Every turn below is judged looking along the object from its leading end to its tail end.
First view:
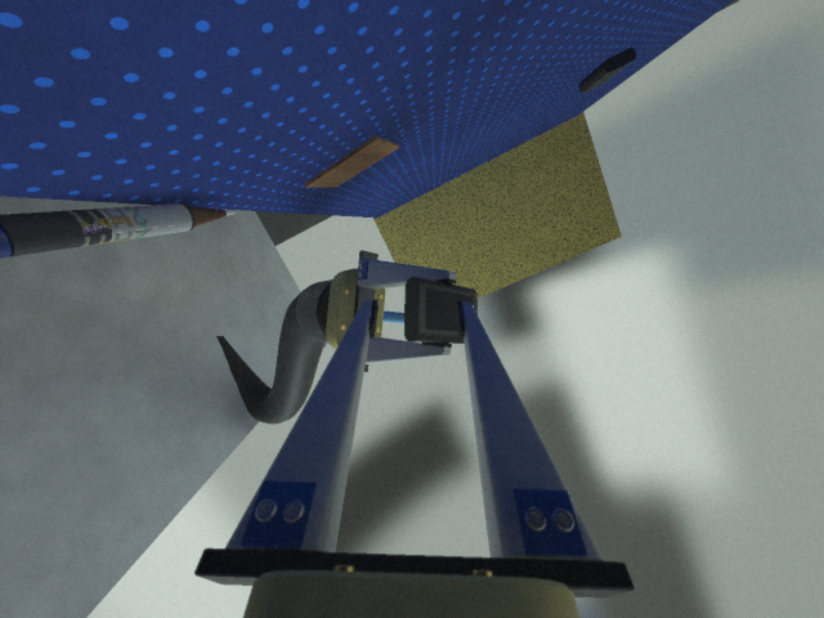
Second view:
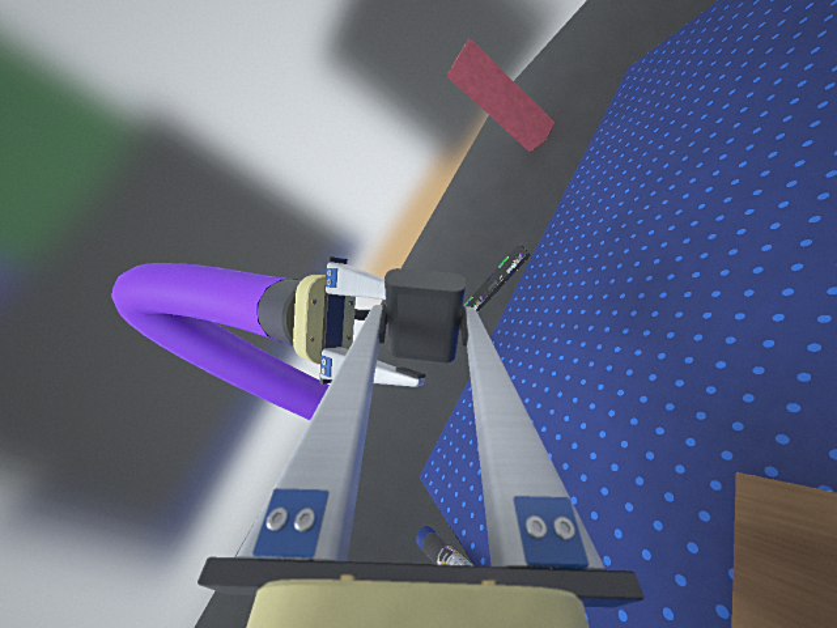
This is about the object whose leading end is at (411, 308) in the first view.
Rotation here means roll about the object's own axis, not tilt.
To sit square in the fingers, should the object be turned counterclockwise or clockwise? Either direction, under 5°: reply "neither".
clockwise
